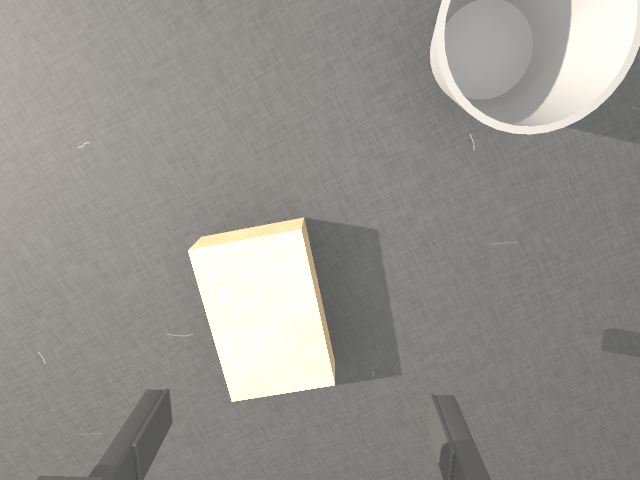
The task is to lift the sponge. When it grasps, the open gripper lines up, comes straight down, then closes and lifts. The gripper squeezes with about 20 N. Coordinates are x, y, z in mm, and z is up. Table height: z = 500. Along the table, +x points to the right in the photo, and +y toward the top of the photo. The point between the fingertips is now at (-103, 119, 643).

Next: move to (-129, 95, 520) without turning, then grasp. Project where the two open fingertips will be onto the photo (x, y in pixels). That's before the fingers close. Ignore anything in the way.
(201, 316) and (345, 318)

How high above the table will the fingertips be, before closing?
20 mm

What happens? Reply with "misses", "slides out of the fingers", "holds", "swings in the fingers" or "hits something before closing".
holds

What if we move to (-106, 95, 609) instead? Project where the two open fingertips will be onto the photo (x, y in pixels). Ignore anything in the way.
(195, 403) and (402, 407)

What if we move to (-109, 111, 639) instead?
(161, 414) and (408, 419)
